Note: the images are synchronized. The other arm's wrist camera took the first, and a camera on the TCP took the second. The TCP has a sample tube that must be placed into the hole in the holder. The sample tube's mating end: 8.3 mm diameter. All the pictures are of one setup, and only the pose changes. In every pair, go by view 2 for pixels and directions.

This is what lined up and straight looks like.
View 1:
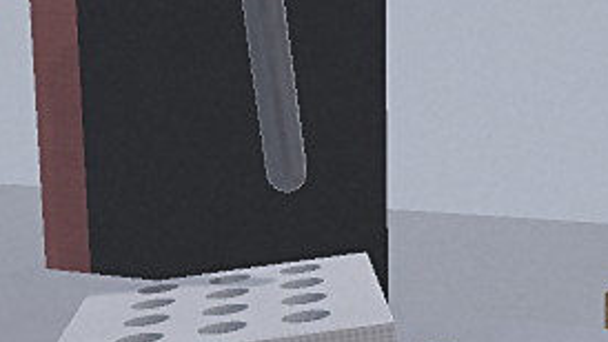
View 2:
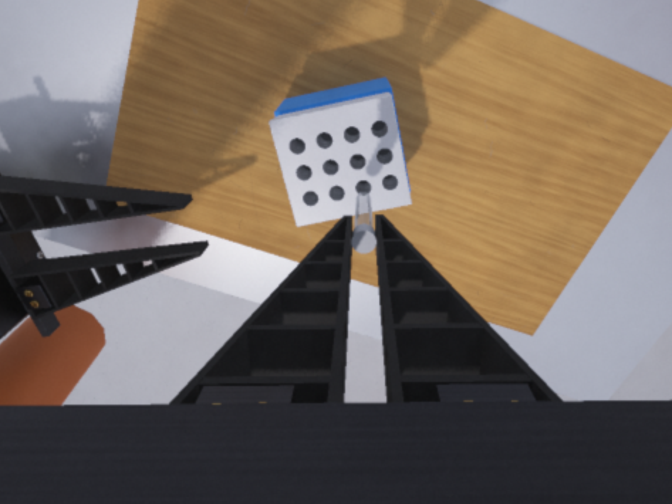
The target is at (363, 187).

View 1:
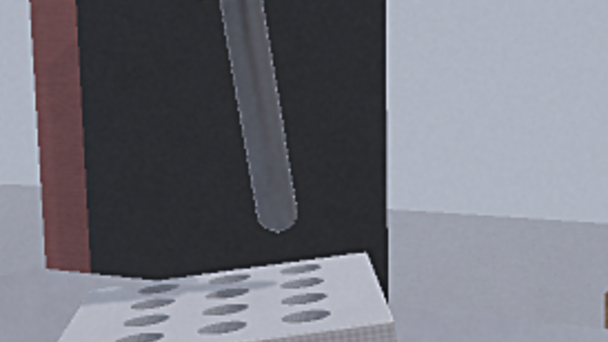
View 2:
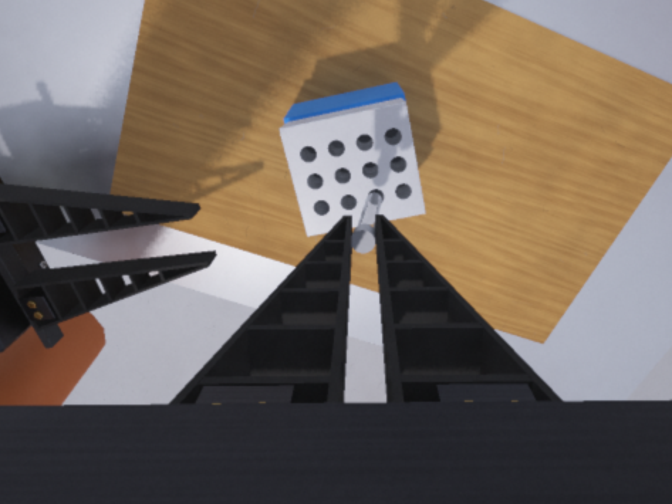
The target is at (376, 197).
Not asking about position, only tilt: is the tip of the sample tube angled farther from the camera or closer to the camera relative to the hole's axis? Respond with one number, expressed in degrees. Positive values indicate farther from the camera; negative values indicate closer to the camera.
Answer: 1

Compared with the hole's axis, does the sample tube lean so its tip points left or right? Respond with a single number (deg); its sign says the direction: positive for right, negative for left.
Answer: 6

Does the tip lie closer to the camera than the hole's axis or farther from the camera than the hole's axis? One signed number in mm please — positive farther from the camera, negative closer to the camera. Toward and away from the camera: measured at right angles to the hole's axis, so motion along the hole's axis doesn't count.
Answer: -2.9
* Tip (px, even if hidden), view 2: (374, 198)

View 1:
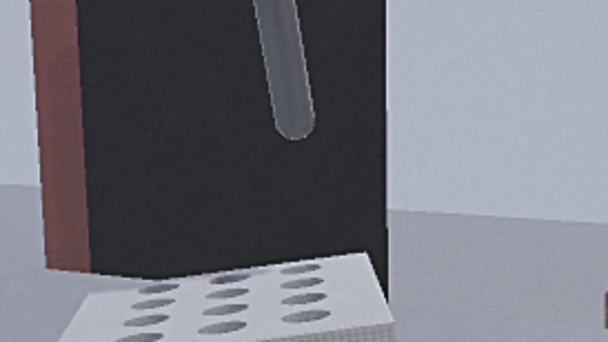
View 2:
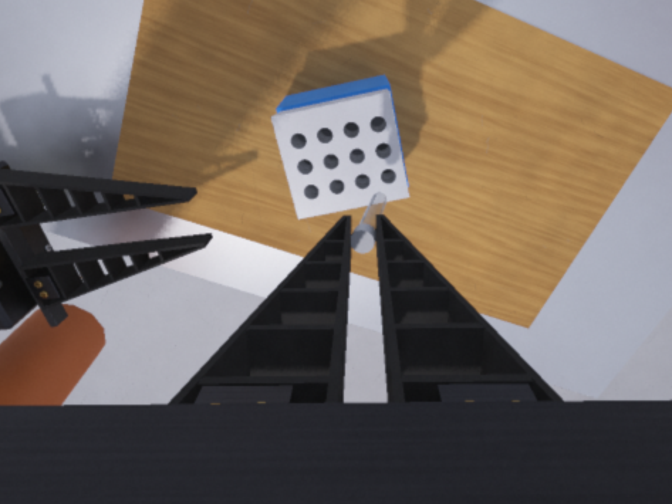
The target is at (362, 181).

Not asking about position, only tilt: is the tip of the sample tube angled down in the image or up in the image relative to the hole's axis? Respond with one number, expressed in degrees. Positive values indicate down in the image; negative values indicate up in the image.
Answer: 0

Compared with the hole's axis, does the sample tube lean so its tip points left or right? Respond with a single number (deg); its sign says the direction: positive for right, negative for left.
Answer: 9

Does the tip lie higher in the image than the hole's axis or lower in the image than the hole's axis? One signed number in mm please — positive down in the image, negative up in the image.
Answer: 1.5
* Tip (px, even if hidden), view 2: (380, 198)
